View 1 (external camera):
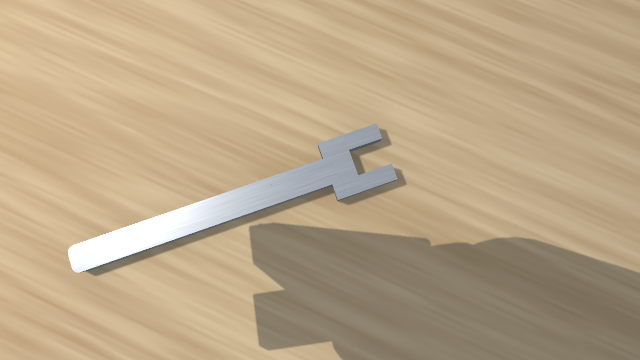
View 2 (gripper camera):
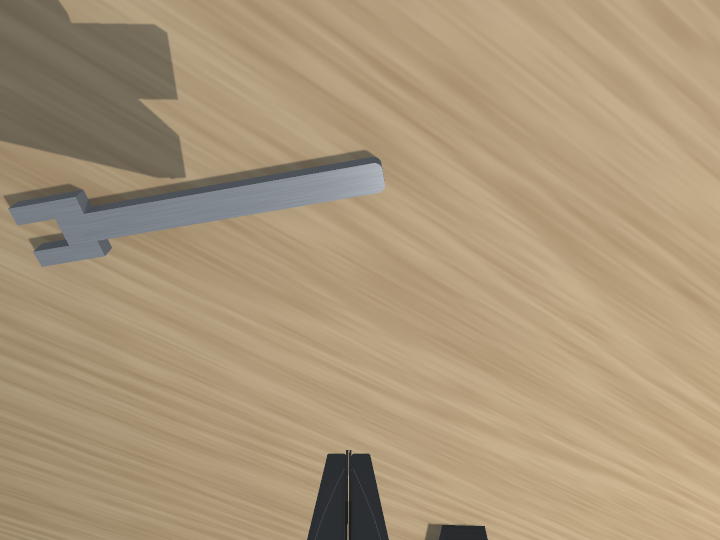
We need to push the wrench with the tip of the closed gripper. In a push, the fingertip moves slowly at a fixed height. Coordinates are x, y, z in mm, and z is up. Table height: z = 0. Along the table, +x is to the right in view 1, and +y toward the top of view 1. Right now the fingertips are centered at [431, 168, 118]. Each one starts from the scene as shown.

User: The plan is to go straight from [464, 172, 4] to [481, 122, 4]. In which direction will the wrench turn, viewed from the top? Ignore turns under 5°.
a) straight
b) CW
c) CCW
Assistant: c

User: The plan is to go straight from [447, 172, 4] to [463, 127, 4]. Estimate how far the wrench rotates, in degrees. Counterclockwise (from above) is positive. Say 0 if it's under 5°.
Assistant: 19

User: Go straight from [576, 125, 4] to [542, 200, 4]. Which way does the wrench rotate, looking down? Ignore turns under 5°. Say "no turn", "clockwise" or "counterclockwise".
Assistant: counterclockwise

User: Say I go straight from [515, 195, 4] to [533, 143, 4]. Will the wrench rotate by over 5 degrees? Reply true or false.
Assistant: true

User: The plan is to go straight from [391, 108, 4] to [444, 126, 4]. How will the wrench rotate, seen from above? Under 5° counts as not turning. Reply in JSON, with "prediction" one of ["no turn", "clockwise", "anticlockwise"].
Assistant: {"prediction": "no turn"}

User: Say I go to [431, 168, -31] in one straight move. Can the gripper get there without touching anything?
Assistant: No.

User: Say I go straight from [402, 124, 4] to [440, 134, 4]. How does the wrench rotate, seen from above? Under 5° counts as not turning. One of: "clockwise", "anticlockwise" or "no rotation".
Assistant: no rotation

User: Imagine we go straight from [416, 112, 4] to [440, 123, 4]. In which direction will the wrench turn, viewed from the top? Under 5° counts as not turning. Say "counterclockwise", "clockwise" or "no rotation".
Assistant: no rotation

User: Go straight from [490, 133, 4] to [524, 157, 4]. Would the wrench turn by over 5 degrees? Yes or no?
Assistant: No
